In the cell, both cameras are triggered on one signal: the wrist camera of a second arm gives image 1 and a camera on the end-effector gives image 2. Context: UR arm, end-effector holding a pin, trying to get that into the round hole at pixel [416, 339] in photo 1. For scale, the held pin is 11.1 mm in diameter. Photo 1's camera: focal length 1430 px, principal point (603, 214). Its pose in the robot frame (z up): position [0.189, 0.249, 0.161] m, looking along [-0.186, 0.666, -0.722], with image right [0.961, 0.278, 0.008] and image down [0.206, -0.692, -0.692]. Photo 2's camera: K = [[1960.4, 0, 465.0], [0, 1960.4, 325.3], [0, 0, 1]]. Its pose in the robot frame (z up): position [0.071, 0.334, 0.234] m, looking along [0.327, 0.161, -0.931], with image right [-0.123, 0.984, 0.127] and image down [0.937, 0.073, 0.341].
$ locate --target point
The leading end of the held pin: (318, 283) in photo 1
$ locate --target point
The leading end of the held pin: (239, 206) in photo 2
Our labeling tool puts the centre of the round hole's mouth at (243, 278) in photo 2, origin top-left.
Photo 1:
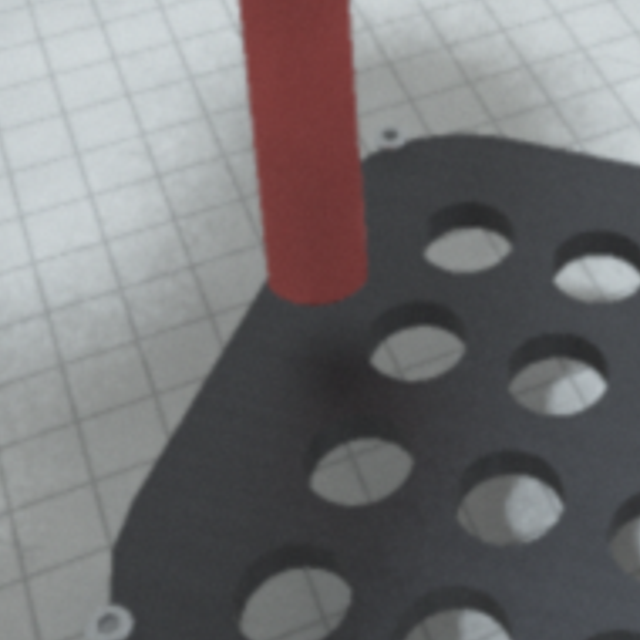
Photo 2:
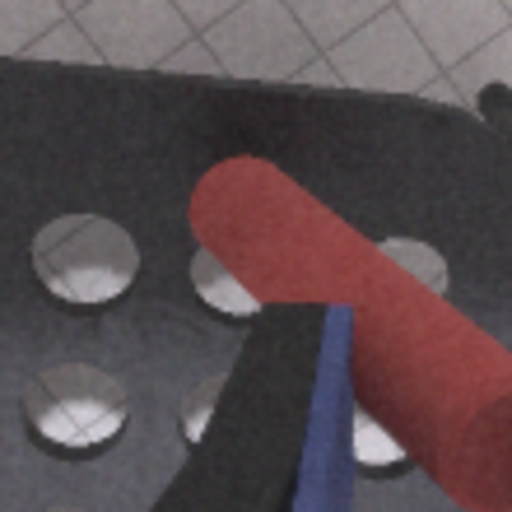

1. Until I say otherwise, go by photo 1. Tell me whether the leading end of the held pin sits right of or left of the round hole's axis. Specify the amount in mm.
Left, 9.9 mm
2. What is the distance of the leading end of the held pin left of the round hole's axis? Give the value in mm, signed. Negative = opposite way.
9.9
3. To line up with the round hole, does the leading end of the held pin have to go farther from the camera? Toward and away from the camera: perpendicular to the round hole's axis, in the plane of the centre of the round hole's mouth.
No
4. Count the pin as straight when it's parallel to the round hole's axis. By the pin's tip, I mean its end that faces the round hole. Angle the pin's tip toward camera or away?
away
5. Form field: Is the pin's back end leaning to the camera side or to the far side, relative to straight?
The back end leans 14° to the far side.
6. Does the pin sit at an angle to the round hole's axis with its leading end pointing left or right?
Left
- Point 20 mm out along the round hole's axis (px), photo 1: (400, 221)
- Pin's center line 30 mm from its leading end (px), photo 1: (298, 40)
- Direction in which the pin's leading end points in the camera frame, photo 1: [-0.03, 0.85, 0.52]
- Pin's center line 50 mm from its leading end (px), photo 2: (411, 360)
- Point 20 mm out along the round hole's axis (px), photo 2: (248, 342)
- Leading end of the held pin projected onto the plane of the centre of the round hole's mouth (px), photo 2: (237, 184)
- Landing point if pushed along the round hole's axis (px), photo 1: (328, 329)
